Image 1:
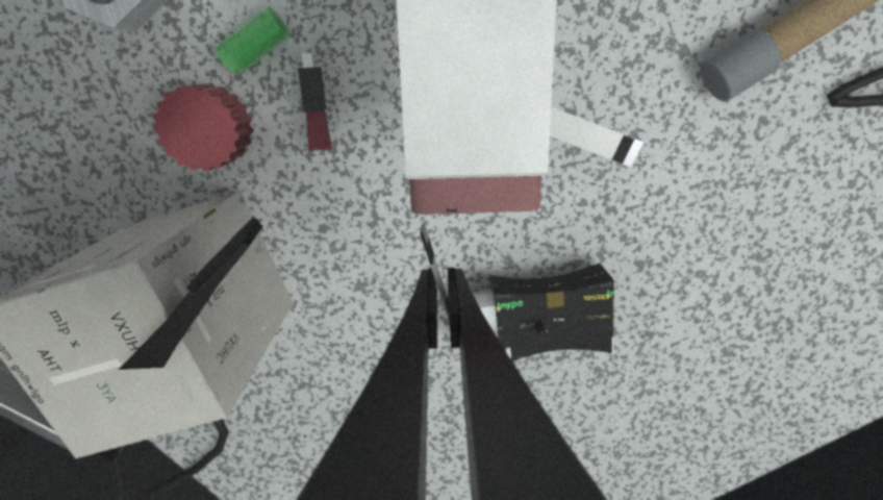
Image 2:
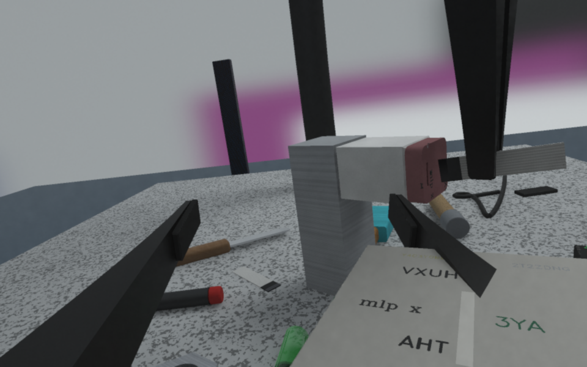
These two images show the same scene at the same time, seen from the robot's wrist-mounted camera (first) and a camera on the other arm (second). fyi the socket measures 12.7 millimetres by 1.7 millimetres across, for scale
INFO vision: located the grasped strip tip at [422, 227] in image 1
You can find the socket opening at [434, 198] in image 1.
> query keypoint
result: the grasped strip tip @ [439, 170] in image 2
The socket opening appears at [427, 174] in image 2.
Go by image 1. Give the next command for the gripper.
Swing the grasped strip's back end 15° to the left and 7° further from the camera, pivoting on its tip. Move the grasped strip 3.9 mm to the right and 3.2 mm further from the camera. Then push it straight in.
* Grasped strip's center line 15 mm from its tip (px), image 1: [437, 274]
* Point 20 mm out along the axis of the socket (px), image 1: [436, 260]
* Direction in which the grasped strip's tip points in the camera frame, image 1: [-0.29, -0.92, -0.25]
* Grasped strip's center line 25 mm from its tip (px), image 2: [494, 164]
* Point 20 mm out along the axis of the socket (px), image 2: [466, 176]
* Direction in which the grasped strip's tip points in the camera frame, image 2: [-0.87, 0.11, 0.48]
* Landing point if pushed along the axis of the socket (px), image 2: [424, 170]
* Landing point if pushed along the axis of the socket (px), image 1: [421, 201]
